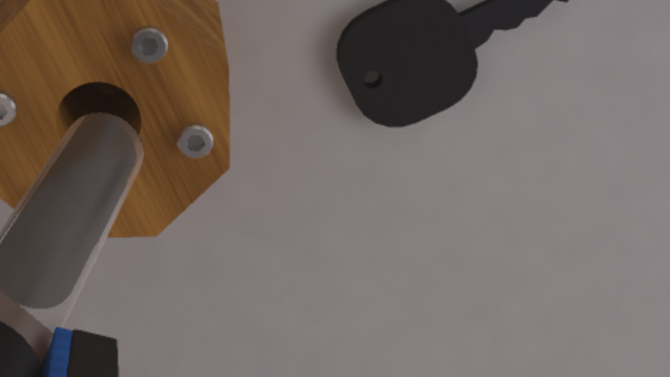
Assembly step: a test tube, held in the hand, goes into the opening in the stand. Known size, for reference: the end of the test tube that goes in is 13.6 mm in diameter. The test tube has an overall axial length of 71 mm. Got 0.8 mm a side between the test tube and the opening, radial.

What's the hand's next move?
Tilt the test tube's tail end 11° to the right, pivoting on its leading end. Shift the test tube 0.17 cm to the left. Then push it straight in.
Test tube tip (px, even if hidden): (105, 147)
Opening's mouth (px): (98, 121)
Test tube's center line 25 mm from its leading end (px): (63, 219)
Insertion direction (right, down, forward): [-0.02, -0.38, 0.93]
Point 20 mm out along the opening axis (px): (91, 172)
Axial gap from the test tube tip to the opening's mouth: 1.03 cm
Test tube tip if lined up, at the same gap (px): (95, 146)
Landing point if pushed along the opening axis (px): (107, 122)
